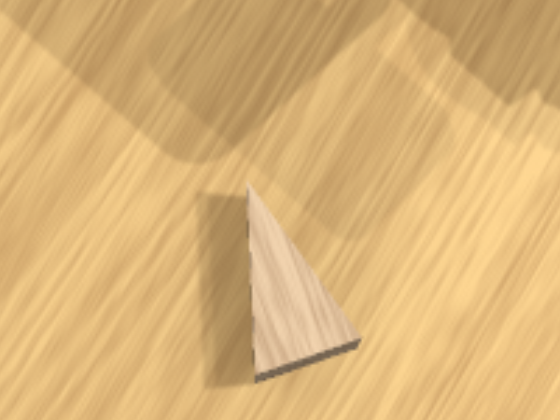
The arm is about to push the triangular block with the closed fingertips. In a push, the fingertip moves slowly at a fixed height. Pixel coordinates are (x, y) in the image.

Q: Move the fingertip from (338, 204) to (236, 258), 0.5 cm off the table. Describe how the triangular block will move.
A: It slides, and turns counterclockwise by about 40° (seen from above).
